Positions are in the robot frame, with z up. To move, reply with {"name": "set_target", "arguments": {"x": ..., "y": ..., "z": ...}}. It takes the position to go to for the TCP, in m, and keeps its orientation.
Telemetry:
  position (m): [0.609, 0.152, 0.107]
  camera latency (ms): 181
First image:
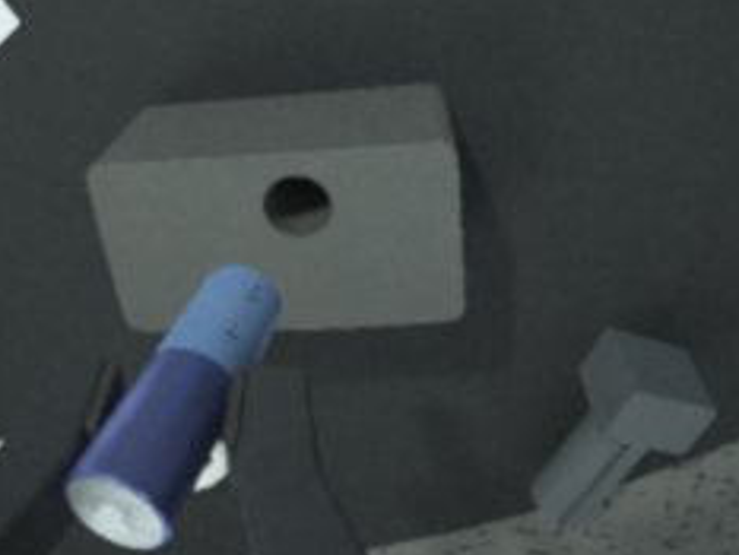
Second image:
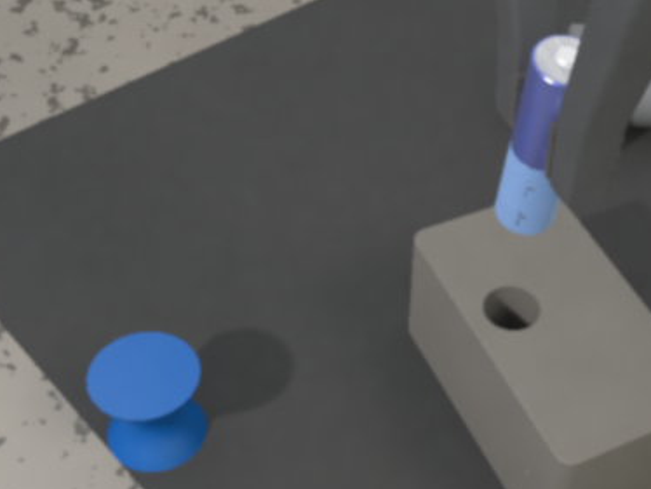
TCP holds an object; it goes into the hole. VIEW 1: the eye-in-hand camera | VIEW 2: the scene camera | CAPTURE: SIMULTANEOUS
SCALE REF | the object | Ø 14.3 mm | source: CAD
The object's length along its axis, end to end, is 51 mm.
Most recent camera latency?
181 ms
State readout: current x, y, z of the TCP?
[0.609, 0.152, 0.107]
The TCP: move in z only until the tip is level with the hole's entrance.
{"name": "set_target", "arguments": {"x": 0.609, "y": 0.152, "z": 0.065}}
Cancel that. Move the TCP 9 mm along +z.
{"name": "set_target", "arguments": {"x": 0.609, "y": 0.152, "z": 0.116}}
